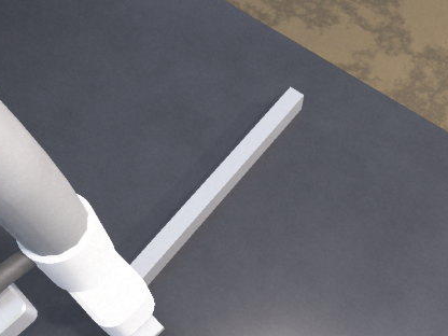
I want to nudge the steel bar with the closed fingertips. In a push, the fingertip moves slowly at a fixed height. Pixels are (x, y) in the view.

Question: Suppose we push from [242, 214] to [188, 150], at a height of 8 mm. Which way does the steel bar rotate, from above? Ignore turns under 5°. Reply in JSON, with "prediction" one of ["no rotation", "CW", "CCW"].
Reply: {"prediction": "CW"}
